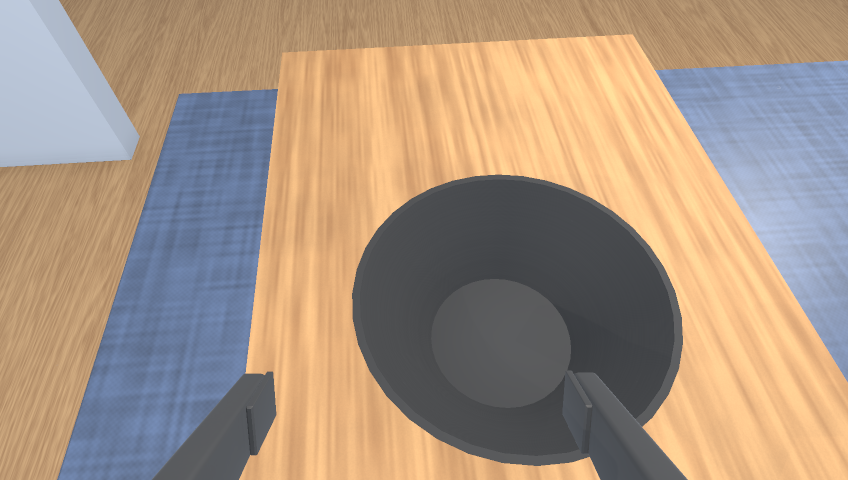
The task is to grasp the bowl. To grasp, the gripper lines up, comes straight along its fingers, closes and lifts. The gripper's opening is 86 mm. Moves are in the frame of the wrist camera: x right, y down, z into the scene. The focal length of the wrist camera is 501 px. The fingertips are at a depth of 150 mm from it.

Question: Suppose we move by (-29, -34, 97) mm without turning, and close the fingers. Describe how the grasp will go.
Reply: It swings in the fingers, since they grip too far from its center of mass.

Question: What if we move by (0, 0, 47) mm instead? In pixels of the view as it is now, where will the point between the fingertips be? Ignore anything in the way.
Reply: (420, 356)

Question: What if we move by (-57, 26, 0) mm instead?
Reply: (229, 478)

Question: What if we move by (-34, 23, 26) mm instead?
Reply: (324, 437)

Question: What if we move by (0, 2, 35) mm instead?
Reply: (420, 369)

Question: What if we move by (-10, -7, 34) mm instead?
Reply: (392, 345)

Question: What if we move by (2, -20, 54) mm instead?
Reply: (426, 301)

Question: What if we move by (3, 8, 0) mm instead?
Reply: (429, 419)
